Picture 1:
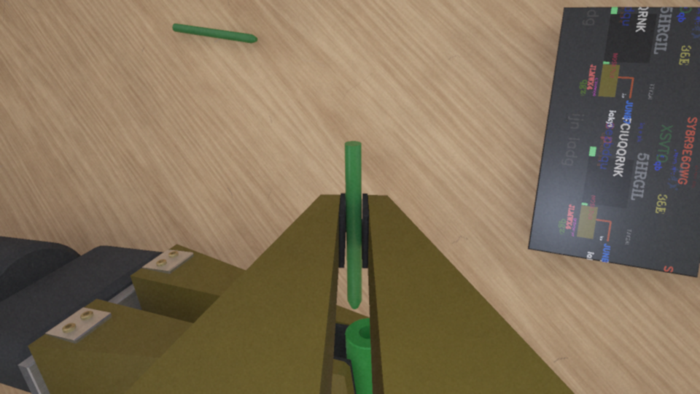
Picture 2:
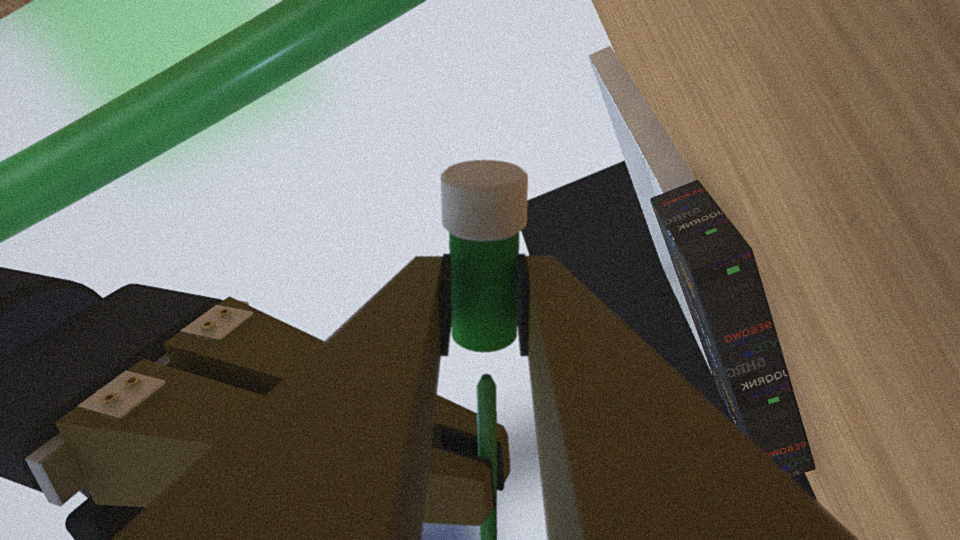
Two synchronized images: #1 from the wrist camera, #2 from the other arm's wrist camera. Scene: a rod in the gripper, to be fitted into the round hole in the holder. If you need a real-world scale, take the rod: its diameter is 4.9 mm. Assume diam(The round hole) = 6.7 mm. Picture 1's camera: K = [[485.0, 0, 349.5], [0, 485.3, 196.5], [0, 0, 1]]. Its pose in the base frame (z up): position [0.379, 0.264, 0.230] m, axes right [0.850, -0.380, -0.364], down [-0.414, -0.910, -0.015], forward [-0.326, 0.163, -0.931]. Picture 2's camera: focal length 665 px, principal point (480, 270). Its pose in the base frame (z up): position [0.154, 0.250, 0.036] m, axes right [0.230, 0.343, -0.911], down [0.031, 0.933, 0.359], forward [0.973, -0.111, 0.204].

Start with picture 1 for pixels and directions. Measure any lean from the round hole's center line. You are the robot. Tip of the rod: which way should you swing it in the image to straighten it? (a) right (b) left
a

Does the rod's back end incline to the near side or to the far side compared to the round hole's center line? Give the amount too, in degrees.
0°

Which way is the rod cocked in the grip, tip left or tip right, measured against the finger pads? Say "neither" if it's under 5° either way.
neither

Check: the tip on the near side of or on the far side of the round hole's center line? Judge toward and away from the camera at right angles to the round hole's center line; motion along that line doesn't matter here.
Far side
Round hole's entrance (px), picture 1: (368, 332)
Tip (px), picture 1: (354, 307)
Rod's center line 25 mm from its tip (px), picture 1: (354, 241)
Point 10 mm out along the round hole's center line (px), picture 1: (367, 308)
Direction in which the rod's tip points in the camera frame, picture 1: [0.01, 0.91, 0.41]
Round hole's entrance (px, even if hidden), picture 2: (484, 334)
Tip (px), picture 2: (486, 376)
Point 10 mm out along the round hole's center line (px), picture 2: (484, 368)
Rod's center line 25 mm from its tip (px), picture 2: (487, 453)
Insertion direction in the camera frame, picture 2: [0.00, -0.89, -0.46]
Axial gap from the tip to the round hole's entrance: 8.8 mm
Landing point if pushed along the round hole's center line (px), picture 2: (486, 346)
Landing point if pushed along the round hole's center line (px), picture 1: (355, 328)
